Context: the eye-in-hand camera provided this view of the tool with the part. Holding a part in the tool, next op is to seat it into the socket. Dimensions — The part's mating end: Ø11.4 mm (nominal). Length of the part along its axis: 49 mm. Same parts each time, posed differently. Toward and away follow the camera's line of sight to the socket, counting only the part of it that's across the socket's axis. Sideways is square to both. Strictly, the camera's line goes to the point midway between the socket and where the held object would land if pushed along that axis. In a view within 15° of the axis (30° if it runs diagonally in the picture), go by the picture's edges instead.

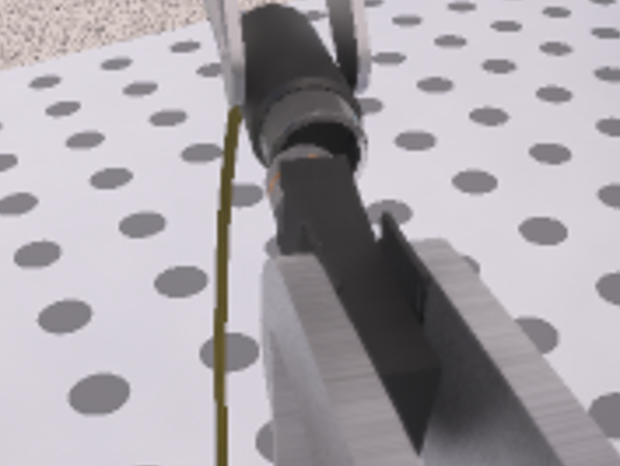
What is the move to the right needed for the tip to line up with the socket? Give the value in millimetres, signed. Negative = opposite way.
4
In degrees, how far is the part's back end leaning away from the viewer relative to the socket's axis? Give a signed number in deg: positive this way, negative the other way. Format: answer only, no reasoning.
0.0
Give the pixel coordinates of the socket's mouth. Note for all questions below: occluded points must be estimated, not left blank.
(319, 158)
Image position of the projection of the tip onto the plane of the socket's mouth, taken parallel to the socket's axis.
(295, 161)
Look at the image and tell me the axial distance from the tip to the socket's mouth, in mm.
4 mm

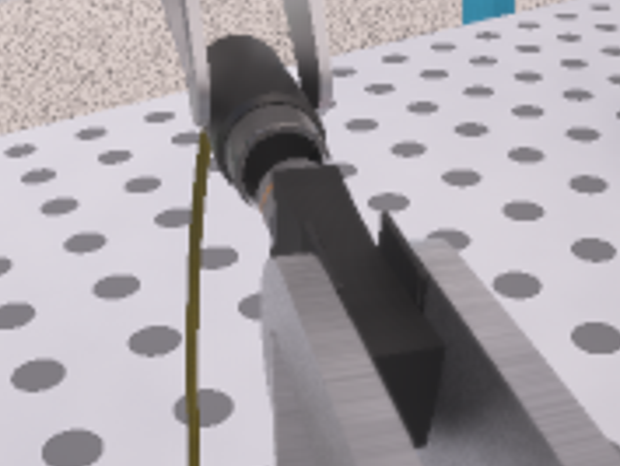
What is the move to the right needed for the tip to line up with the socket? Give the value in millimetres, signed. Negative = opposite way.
0
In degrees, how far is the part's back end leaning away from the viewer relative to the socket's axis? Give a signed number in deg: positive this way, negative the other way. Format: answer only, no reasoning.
0.0
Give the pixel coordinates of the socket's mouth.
(283, 170)
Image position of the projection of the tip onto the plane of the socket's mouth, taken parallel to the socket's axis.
(283, 170)
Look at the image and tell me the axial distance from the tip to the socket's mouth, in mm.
7 mm

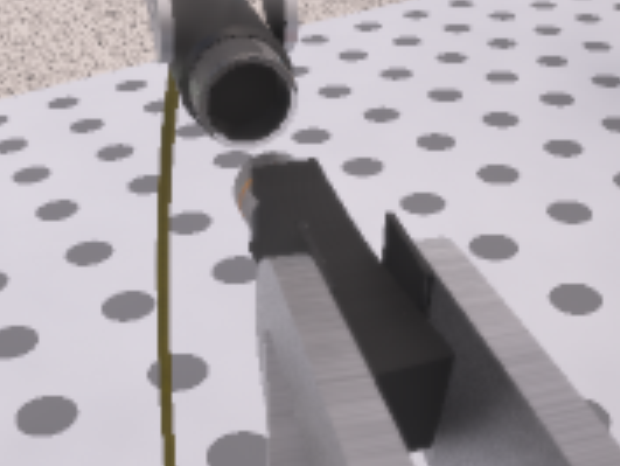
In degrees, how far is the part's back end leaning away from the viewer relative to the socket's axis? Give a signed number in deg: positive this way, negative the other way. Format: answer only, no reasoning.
4.3
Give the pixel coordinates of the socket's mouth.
(248, 103)
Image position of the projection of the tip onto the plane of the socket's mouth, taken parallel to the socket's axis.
(254, 155)
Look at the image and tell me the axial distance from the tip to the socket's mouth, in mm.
9 mm

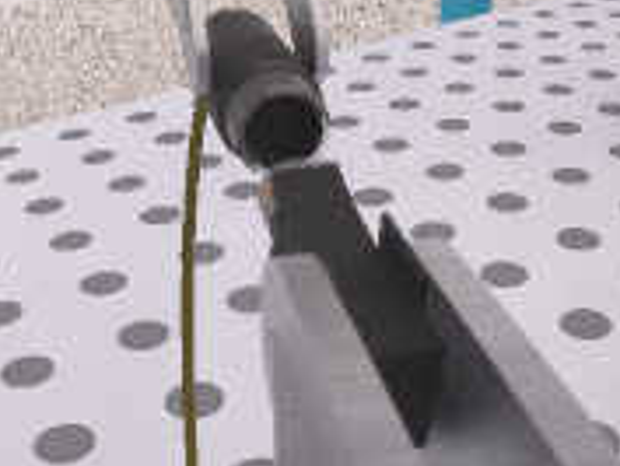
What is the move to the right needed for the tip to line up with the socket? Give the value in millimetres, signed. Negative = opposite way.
1
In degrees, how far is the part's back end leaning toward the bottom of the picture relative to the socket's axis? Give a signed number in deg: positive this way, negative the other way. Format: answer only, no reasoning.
0.7
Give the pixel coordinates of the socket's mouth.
(283, 133)
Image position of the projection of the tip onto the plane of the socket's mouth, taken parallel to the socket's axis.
(276, 161)
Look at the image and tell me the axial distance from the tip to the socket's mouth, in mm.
10 mm

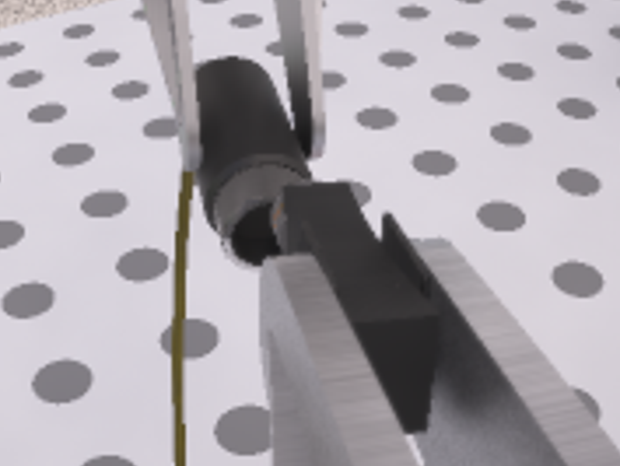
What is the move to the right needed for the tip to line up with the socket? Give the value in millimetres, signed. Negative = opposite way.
-6
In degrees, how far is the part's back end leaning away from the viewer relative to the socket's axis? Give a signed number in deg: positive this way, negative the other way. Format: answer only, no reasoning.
-18.4
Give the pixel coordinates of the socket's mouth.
(271, 235)
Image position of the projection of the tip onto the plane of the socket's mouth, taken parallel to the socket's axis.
(303, 205)
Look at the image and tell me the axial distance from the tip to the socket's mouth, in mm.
2 mm

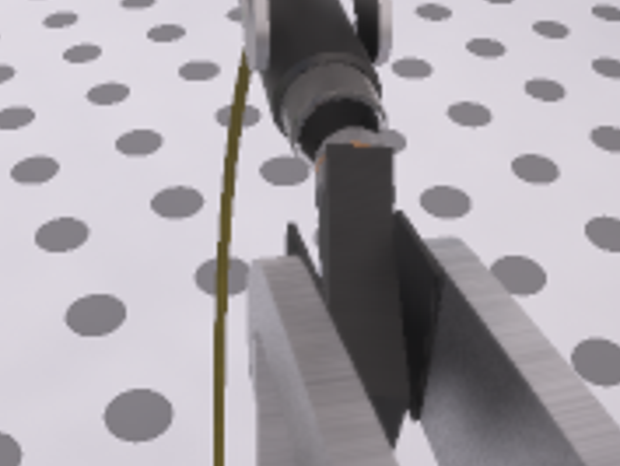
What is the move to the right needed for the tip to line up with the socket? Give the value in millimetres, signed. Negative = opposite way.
-1
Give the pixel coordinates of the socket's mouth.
(339, 133)
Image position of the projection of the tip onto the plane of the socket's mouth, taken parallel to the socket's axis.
(341, 123)
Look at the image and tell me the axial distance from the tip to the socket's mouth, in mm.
8 mm

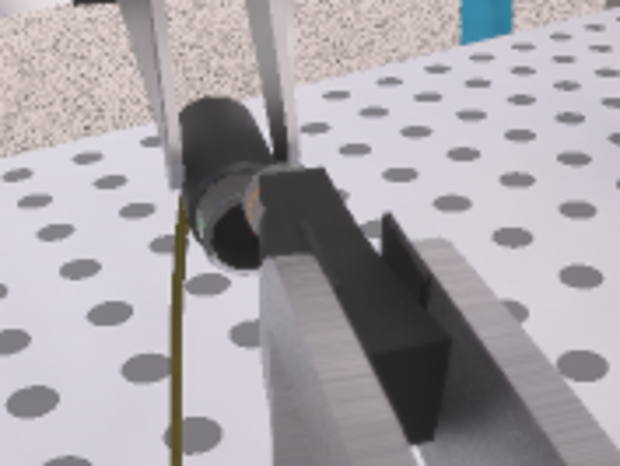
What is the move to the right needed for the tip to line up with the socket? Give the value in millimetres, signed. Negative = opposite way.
-7
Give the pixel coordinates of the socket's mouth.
(250, 236)
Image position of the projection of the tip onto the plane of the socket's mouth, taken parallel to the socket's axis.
(265, 167)
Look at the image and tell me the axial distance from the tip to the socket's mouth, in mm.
9 mm

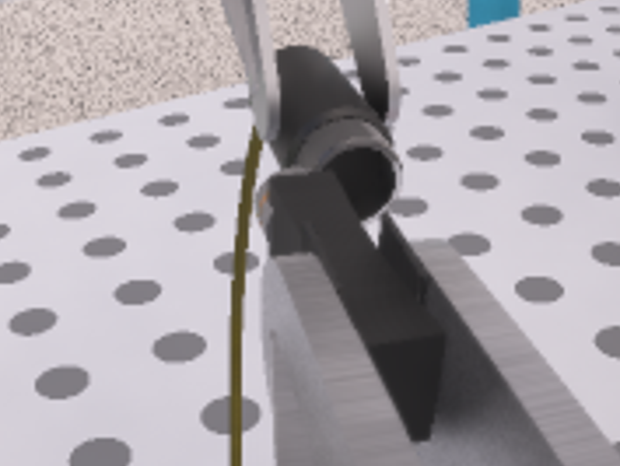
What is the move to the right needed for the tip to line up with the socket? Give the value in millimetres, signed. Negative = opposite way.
10
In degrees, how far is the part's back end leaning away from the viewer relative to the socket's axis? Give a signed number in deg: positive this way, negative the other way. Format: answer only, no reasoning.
-2.4
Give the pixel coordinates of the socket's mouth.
(356, 185)
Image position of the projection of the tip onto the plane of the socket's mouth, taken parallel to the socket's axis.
(285, 191)
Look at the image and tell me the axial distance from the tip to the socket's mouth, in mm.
2 mm
